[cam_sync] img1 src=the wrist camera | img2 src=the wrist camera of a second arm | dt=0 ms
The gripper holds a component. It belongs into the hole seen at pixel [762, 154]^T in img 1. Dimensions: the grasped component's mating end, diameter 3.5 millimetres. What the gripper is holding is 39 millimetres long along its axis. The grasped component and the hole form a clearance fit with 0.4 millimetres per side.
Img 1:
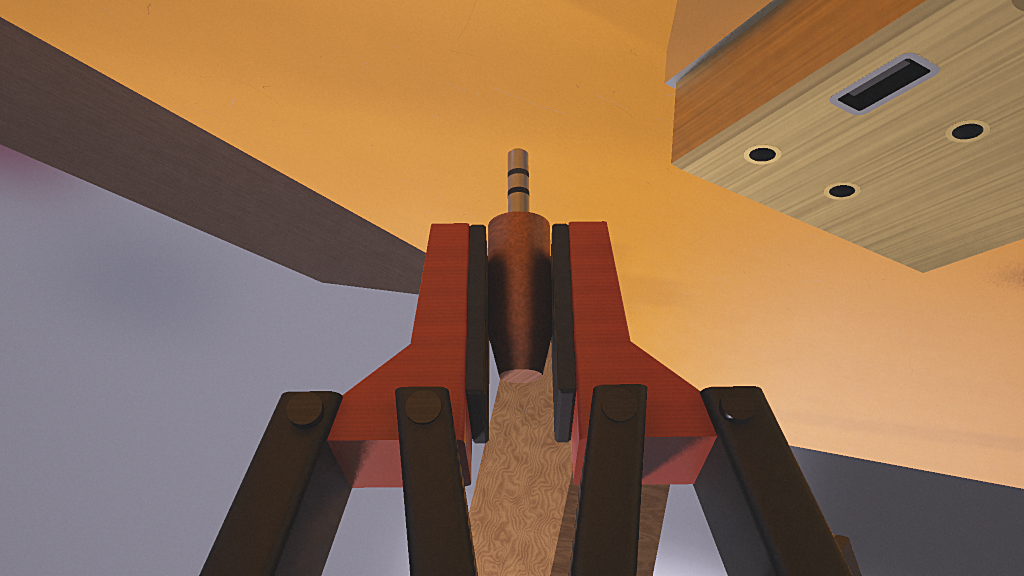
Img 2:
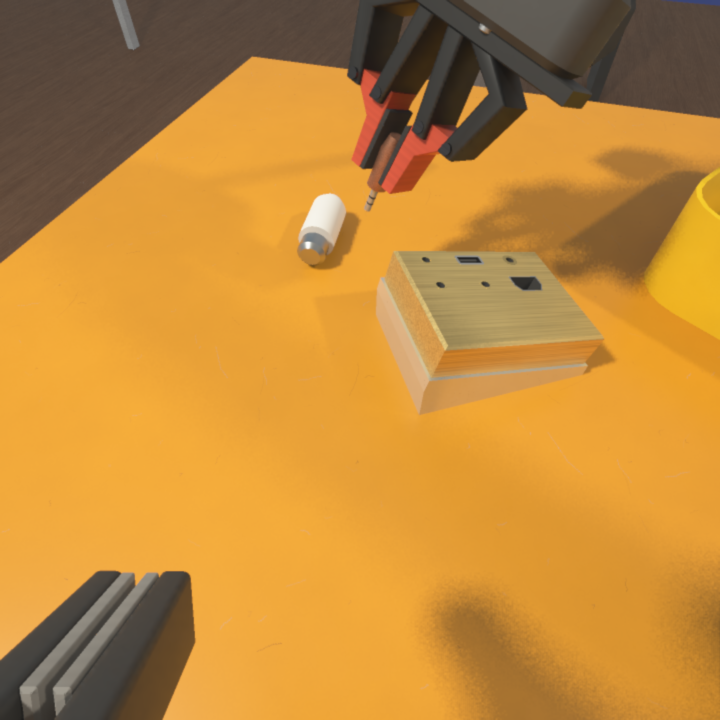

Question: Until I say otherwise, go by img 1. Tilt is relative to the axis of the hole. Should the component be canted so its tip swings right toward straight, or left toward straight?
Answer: Right
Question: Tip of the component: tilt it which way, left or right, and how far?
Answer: 8° to the right
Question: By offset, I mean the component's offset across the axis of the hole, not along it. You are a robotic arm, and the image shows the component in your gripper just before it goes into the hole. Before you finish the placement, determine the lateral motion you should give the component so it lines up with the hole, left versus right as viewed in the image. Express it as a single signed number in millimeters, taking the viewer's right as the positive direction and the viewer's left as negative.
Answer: +40.0 mm
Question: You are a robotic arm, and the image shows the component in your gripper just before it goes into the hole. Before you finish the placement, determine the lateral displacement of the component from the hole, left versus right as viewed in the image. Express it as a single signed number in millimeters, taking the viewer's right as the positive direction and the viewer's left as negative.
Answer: -40.0 mm
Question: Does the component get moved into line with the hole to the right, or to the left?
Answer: right
